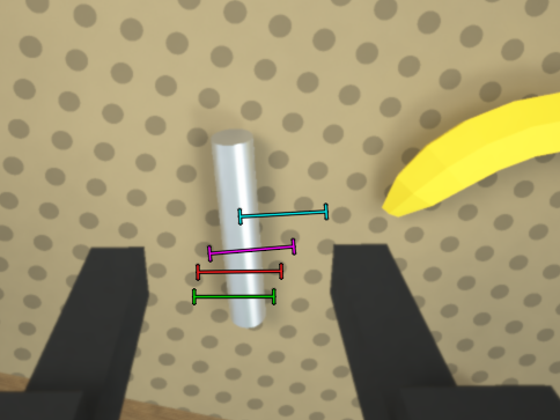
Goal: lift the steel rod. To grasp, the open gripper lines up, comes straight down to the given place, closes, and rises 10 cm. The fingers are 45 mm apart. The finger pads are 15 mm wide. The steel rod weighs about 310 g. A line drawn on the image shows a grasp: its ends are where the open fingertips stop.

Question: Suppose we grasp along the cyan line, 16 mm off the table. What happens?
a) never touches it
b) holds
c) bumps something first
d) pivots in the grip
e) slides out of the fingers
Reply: c
